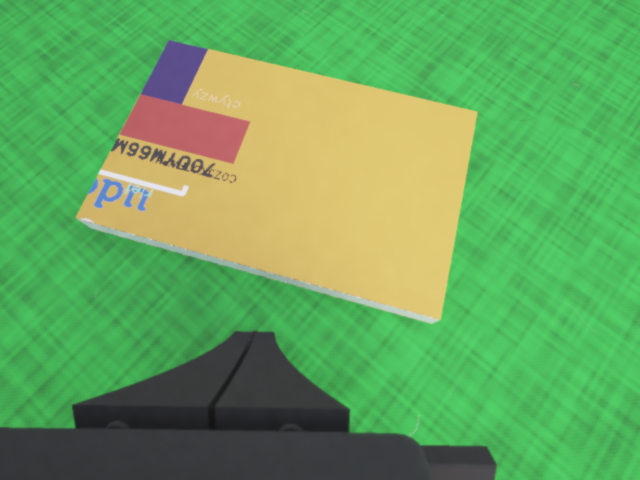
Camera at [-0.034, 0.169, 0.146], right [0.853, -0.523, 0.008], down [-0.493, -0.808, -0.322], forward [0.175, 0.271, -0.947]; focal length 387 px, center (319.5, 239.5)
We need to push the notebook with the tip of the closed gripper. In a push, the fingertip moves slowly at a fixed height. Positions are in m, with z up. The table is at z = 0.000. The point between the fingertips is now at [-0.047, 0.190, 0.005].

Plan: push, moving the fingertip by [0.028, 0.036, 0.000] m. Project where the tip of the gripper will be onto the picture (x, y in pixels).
[274, 220]

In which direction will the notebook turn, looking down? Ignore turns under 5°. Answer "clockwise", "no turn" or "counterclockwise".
no turn
